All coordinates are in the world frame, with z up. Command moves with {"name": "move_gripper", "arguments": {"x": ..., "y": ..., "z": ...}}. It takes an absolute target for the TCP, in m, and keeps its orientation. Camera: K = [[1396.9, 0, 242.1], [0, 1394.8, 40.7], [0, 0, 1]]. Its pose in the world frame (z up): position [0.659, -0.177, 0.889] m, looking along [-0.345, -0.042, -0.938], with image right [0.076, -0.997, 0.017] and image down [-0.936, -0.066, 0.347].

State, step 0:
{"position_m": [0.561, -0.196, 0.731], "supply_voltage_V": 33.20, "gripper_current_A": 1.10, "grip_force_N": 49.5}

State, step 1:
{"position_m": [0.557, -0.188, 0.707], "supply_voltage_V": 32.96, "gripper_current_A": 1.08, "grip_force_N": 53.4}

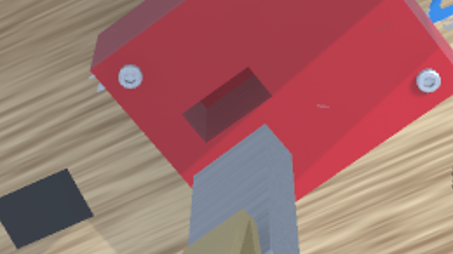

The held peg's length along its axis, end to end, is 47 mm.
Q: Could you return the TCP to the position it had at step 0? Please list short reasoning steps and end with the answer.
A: Now at [0.557, -0.188, 0.707]
Move by [0.004, -0.008, 0.024]
x: 0.557 + 0.004 = 0.561
y: -0.188 - 0.008 = -0.196
z: 0.707 + 0.024 = 0.731
Answer: {"name": "move_gripper", "arguments": {"x": 0.561, "y": -0.196, "z": 0.731}}

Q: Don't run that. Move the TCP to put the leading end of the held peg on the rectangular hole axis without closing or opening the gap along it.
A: {"name": "move_gripper", "arguments": {"x": 0.556, "y": -0.186, "z": 0.707}}

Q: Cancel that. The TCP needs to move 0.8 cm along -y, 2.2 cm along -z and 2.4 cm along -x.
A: {"name": "move_gripper", "arguments": {"x": 0.533, "y": -0.196, "z": 0.685}}
